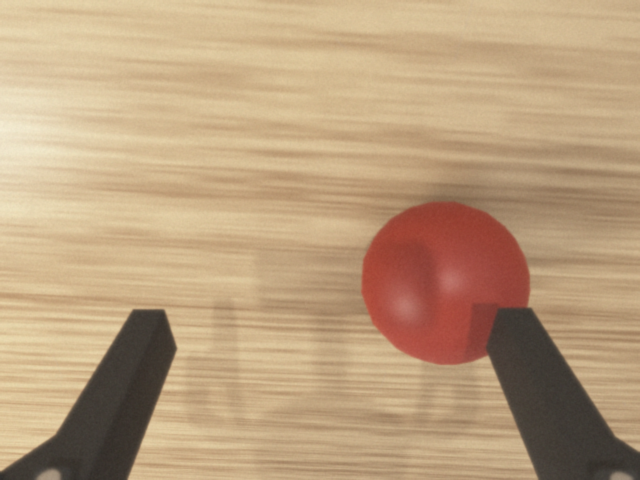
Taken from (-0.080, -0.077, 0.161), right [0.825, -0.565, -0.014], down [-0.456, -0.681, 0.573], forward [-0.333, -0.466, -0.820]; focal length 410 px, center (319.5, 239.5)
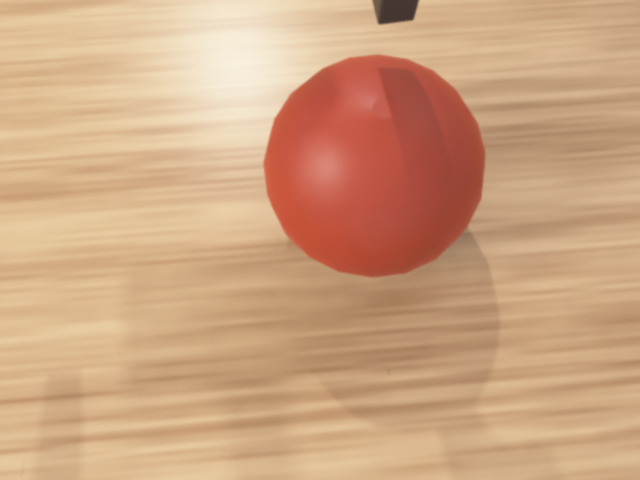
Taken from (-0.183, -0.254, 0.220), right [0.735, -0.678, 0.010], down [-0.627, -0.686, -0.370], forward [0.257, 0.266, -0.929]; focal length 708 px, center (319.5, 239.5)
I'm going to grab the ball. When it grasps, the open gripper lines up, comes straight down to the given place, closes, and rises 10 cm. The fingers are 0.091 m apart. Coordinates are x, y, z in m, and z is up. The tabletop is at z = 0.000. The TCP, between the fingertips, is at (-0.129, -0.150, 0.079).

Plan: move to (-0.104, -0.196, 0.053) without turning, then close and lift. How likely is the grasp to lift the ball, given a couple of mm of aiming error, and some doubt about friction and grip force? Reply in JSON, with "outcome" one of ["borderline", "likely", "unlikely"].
{"outcome": "unlikely"}

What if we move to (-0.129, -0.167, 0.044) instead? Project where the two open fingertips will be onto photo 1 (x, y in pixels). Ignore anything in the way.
(233, 284) and (476, 282)

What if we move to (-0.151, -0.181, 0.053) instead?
(208, 346) and (442, 345)

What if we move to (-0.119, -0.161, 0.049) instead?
(238, 272) and (500, 270)

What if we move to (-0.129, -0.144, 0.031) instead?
(198, 223) and (442, 221)
